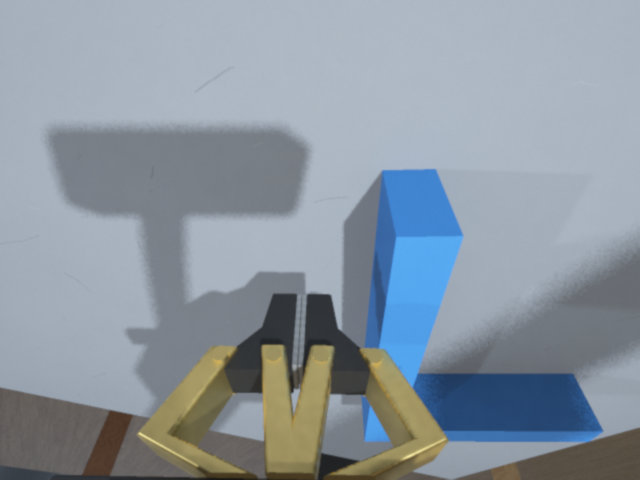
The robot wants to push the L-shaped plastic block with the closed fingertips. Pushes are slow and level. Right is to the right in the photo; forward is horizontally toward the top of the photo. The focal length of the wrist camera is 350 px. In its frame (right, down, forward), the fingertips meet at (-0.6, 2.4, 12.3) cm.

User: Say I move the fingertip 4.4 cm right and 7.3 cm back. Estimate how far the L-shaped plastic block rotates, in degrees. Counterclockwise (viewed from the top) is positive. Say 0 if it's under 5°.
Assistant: 0
